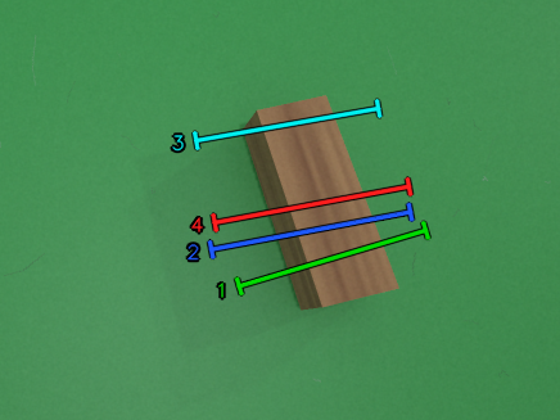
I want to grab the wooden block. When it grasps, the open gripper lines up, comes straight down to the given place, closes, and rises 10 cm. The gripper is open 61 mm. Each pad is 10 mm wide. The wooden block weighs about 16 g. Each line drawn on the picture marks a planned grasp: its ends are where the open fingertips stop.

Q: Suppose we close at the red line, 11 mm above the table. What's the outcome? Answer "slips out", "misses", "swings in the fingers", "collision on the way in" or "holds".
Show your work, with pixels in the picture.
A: Open fingertips: (214, 222) and (409, 186)
Way in: clear.
The fingers overlap it by 10 mm from their tips.
Width at the pads: 21 mm
Once gripped, the pads press on it head-on.
Weight: about 16 g
Center of mass: (313, 201), 1 mm horizontally from the middle of where it's gripped
The pads can hold that.
Answer: holds
